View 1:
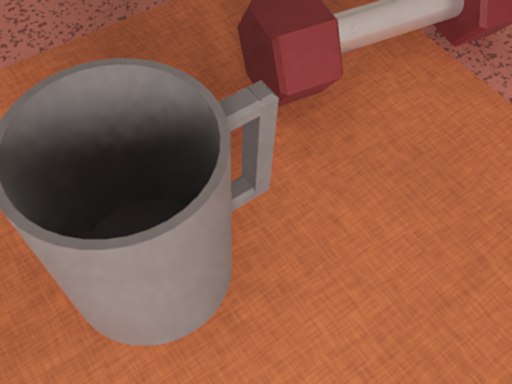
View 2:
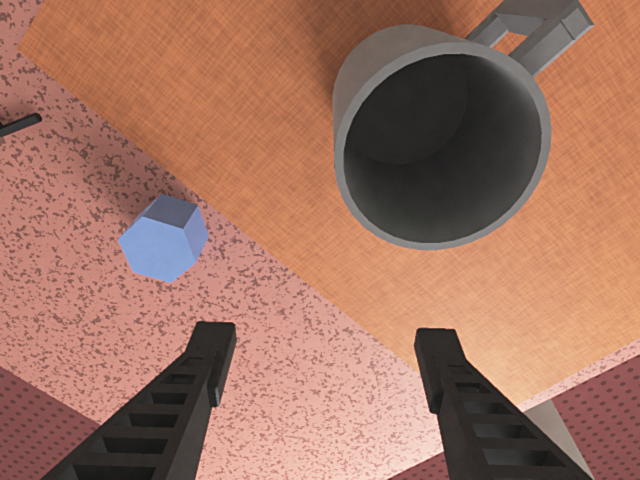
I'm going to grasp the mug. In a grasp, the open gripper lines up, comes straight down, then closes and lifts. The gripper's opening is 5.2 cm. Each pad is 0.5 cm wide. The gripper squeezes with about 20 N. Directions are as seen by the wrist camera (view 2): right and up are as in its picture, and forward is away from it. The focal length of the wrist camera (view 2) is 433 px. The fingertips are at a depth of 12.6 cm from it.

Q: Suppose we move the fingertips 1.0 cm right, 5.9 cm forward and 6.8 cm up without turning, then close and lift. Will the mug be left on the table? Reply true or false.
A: false

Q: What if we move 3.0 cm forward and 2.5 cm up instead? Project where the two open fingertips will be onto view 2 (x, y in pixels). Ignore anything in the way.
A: (252, 244) and (396, 248)

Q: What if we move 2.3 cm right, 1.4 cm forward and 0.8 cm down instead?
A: (315, 346) and (476, 351)

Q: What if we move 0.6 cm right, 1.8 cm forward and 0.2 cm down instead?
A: (264, 327) and (420, 332)

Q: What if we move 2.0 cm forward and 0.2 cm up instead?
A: (248, 313) and (401, 317)

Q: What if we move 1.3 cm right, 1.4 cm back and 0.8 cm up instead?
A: (274, 311) and (475, 317)

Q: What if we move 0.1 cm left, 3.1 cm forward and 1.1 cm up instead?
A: (249, 283) and (392, 287)

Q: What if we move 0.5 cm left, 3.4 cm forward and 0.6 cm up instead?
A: (239, 295) and (380, 299)
